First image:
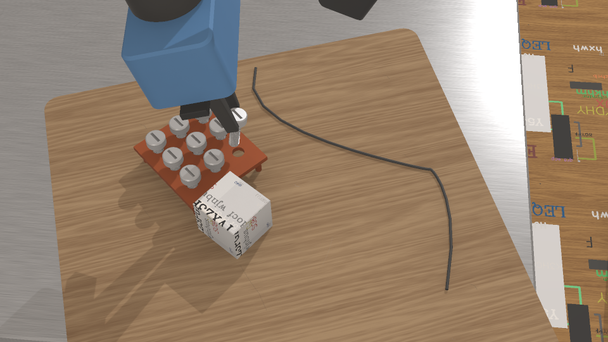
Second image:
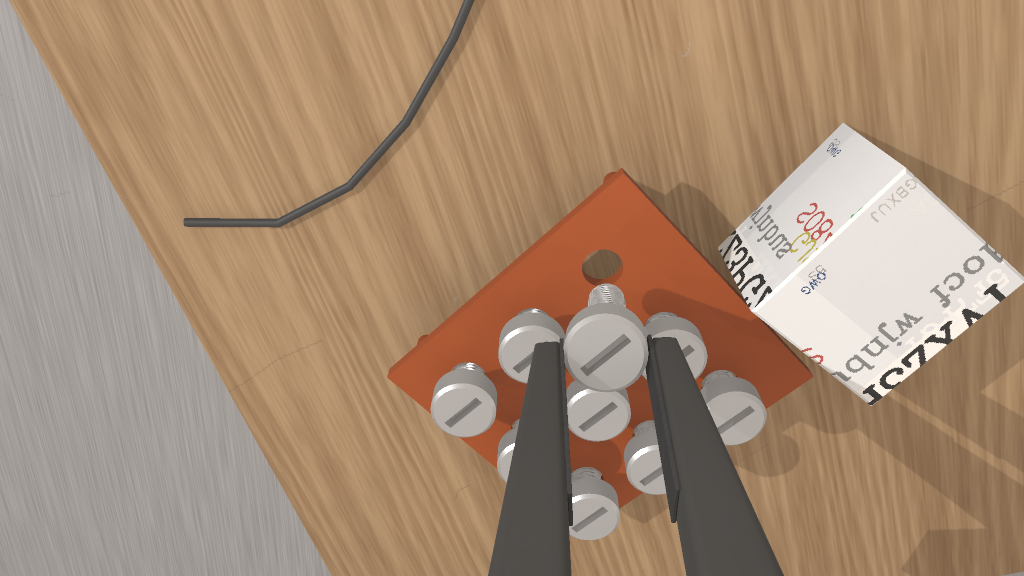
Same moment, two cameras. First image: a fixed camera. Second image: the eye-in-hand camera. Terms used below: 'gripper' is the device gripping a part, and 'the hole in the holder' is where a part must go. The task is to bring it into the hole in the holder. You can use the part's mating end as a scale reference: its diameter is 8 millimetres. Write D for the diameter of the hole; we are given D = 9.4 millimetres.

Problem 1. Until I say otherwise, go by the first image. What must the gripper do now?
Tilt the part's back end 10 degrees to the left and 4 degrees nearer to the camera, pivoting on its leading end. Move the part 2.4 mm to the right. Then guide it straight in.
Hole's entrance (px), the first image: x=238, y=152
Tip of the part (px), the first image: x=233, y=143
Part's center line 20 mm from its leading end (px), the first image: x=235, y=125
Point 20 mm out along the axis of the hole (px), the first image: x=236, y=135
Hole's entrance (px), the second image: x=602, y=268
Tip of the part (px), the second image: x=606, y=300
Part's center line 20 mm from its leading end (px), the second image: x=605, y=332
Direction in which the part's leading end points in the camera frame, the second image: [0.12, -0.30, 0.95]
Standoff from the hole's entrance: 11.0 mm
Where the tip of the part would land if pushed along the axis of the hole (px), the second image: x=602, y=277
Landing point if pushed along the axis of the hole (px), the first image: x=235, y=152
